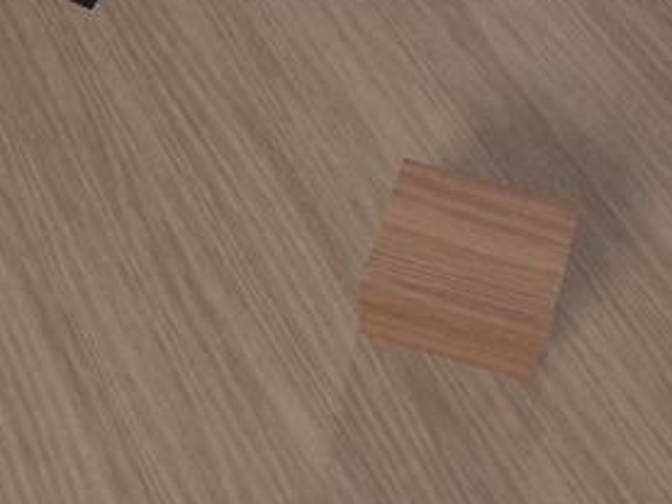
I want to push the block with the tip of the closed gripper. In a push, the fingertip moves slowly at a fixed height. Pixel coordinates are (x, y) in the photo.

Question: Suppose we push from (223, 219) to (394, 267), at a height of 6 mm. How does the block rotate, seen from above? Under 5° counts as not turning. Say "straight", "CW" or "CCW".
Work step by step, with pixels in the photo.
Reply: In the photo, it goes mostly right.
The center of mass is at (466, 270). Projected to the push's height, it's at (462, 285).
The push's line passes through the center of mass.
Pushing right, through the center of mass, slides it with almost no turn.
Answer: straight
